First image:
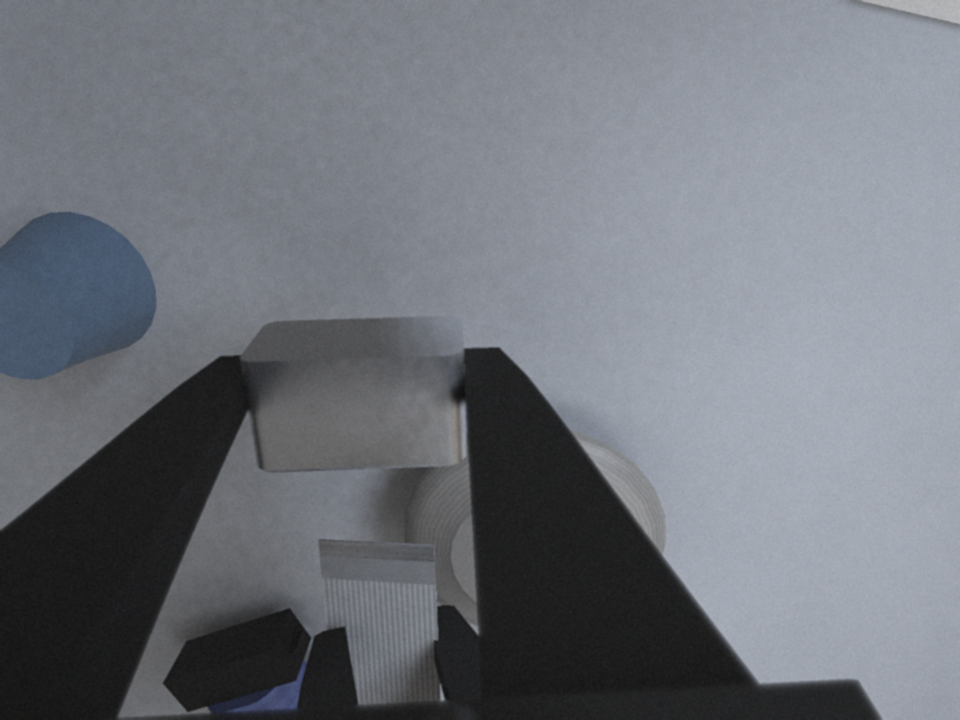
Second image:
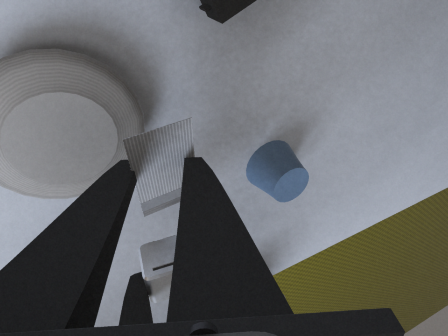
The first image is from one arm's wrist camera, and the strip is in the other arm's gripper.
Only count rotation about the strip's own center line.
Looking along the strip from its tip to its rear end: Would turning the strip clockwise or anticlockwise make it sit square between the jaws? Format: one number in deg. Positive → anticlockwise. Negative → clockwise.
25.6
